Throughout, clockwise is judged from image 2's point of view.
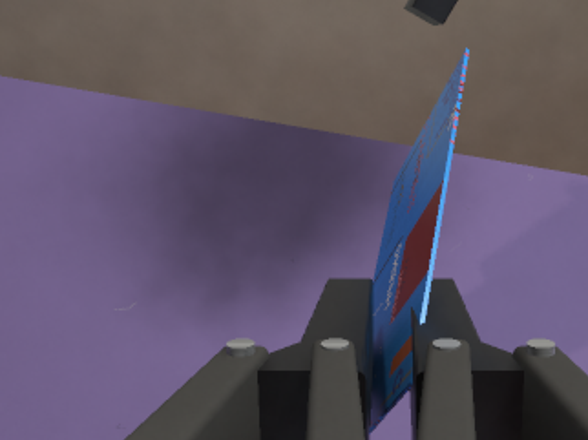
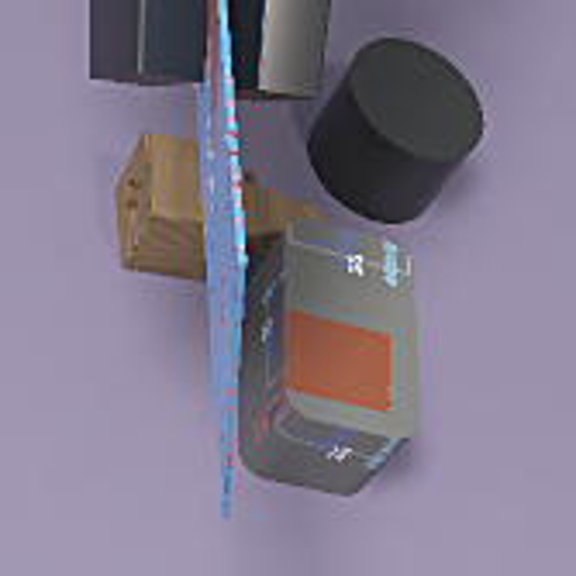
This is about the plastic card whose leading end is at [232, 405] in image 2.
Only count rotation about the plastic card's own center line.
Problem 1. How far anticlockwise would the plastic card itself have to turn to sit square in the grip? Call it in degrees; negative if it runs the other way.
-17.9
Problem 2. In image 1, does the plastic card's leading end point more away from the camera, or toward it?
Away
